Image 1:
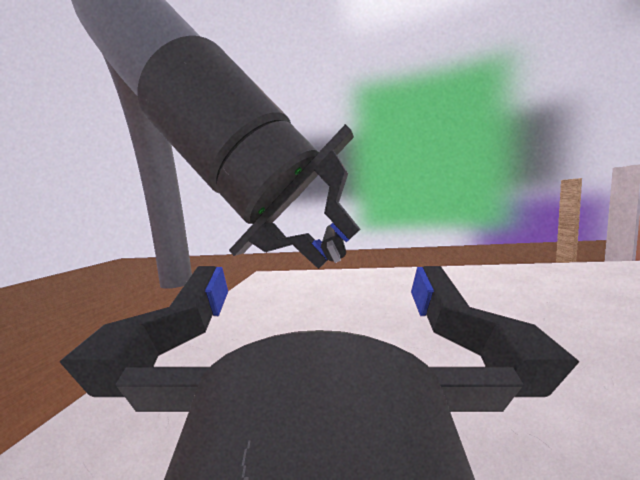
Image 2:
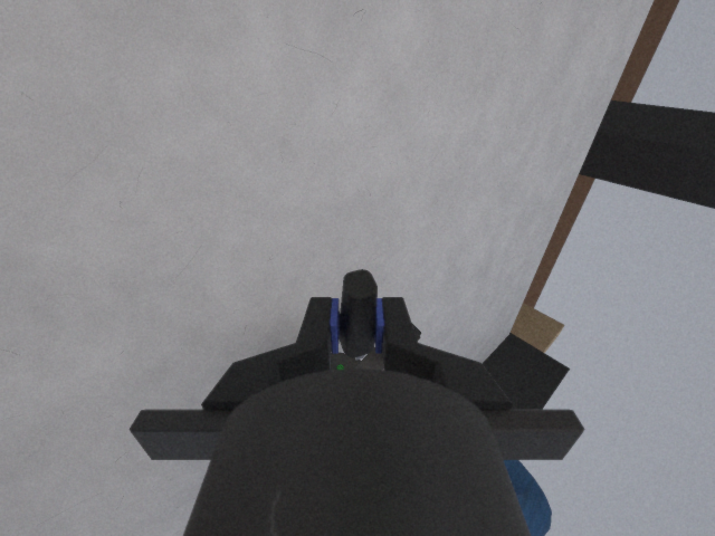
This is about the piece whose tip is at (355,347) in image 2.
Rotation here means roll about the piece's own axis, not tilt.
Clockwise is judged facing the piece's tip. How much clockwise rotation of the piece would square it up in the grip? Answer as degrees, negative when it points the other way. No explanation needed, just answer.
-20
